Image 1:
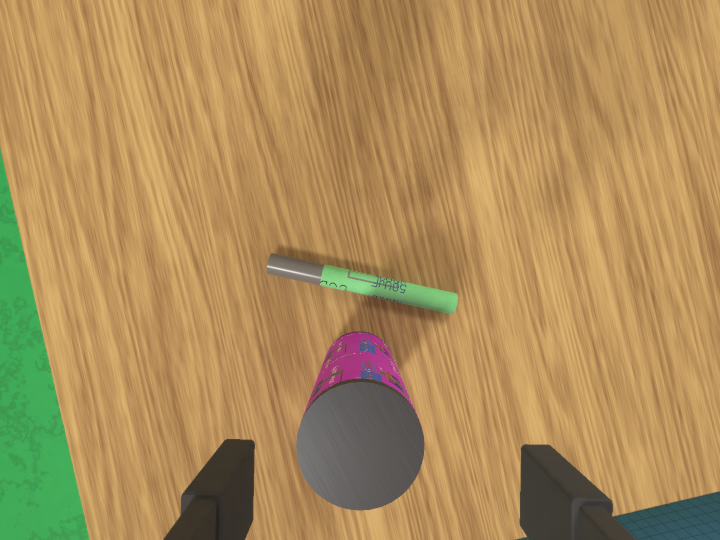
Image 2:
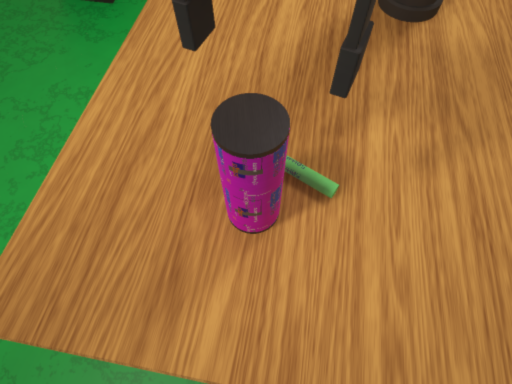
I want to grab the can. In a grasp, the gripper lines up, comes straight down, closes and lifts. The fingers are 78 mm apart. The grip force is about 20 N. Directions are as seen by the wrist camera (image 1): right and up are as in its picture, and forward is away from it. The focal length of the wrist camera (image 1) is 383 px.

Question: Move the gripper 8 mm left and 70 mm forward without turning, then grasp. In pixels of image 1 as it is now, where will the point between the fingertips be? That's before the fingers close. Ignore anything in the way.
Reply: [359, 401]

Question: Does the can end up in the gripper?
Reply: Yes.
